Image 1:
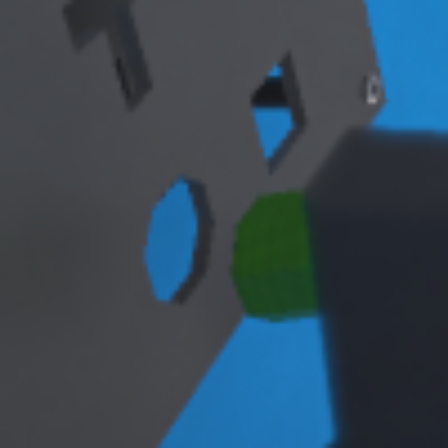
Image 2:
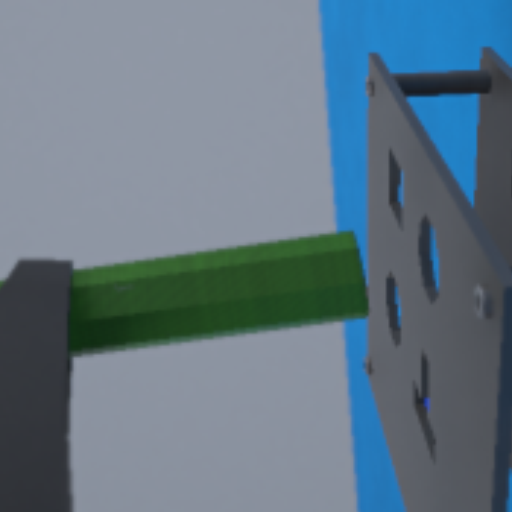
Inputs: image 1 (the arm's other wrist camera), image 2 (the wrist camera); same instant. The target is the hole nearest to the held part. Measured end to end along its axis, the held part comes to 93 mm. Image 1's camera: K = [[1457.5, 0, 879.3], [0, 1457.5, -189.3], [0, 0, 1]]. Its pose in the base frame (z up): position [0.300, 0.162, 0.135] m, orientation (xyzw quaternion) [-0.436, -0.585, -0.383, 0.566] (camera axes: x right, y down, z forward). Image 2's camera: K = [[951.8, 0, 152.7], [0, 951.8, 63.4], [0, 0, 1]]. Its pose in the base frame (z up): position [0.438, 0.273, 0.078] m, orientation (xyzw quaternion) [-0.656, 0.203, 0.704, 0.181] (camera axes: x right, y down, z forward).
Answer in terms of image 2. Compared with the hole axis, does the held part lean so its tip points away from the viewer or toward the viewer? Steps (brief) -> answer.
If it were straight, the held part would be seen about 82° from end-on
It's seen about 85° from end-on
Its rear end leans 85 - 82 = 3° away from the viewer, so its tip points toward the viewer
Answer: Toward

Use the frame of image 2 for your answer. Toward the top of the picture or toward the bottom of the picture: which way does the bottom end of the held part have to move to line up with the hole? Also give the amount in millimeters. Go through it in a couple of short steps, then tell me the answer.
Tip at [360, 273], hole at [428, 259]
Gap along the axis ≈ 11.3 mm
Pushed straight in, it lands at [434, 271]
Its miss has a component of 12.0 px toward the bottom of the picture
Scale that way ≈ 6.52 px/mm
Offset = 12.0 / 6.52 = 1.8 mm
Answer: Up, 1.8 mm

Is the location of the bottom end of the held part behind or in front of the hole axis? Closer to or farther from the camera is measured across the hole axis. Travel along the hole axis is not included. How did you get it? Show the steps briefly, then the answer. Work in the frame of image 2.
Image 2: tip at [360, 273], hole at [428, 259]
Image 1: tip at [264, 259], hole at [181, 239]
Let g be the gap along the axis, d the offset away from image 2's camera, and s the offset downward in image 2
s ≈ 1.8 mm
In image 2 it looks 10.4 mm out along the axis: 0.98 g + 0.21 d = 10.4
In image 1 it looks 2.3 mm across the axis (down is positive): -0.92 d - 0.38 s = 2.3
Solving: g = 11.3 mm, d = -3.2 mm
Answer: In front

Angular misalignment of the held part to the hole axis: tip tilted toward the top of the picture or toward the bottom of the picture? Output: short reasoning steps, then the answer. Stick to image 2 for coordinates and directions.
Tip at [360, 273]
30 mm back along its center line: [171, 299]
If it were straight, that would be at [169, 280]
The difference has a component of 19.4 px toward the bottom of the picture
At about 6.48 px/mm, that's 19.4 / 6.48 = 3.0 mm
Its rear end leans asin(3.0 / 30) = 6° that way, so its tip points toward the top of the picture
Answer: Up
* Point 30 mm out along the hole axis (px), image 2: [239, 266]
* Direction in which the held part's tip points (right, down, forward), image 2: [0.98, -0.16, -0.10]
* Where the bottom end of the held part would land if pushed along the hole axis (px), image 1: [164, 261]
